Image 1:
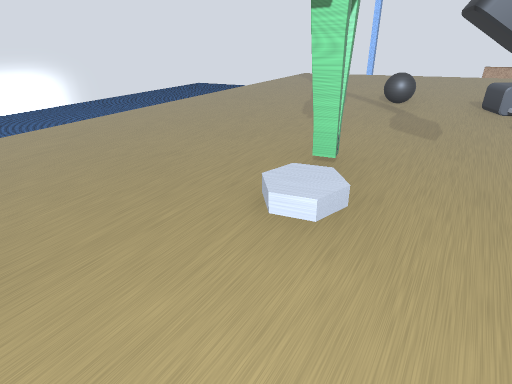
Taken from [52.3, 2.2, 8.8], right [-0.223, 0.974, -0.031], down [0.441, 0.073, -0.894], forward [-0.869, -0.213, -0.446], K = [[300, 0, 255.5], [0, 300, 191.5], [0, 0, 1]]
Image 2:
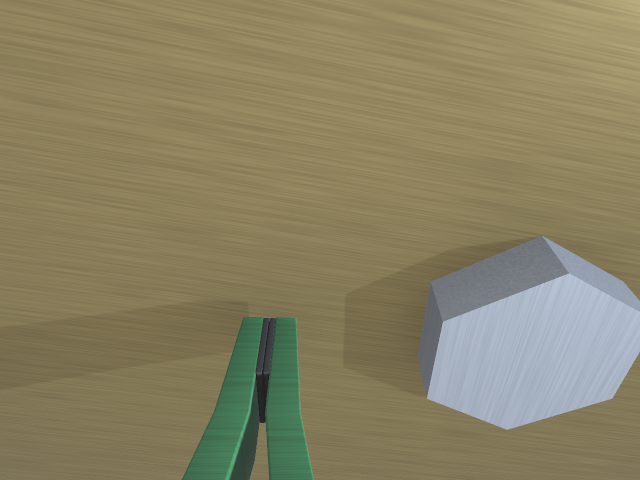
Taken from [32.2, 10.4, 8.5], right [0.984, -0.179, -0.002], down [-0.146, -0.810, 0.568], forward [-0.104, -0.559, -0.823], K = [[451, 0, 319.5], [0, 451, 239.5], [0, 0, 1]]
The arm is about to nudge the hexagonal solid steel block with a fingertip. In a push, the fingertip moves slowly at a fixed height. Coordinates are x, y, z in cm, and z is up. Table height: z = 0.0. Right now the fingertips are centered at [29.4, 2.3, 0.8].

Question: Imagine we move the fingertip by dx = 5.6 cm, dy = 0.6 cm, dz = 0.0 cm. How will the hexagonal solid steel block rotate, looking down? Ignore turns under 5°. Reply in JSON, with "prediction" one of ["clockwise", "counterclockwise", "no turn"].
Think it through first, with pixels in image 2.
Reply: The push goes from [271, 343] to [505, 293].
In image 2, it goes mostly right.
The center of mass is at [523, 341]. Projected to the push's height, it's at [525, 345].
The push's line passes above the center of mass.
Pushing right, above the center of mass, turns it clockwise.
Answer: {"prediction": "clockwise"}
